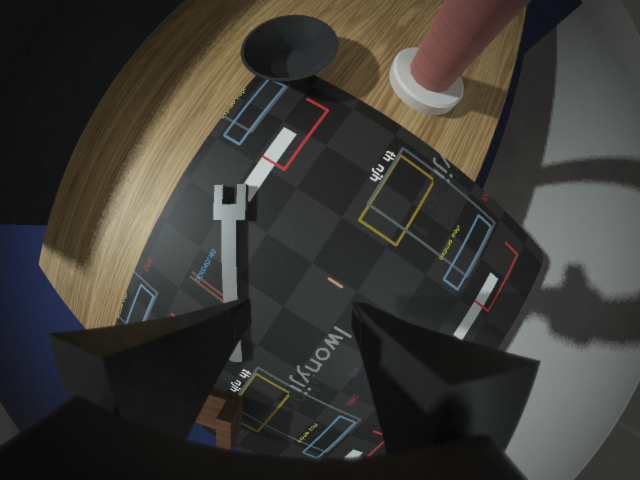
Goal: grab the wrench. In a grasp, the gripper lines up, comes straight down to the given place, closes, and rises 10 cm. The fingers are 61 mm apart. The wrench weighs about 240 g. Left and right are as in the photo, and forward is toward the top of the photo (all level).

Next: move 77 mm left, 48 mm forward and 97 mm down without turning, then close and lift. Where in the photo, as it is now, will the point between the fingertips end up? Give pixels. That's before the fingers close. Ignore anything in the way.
[230, 234]

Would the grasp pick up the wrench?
Yes
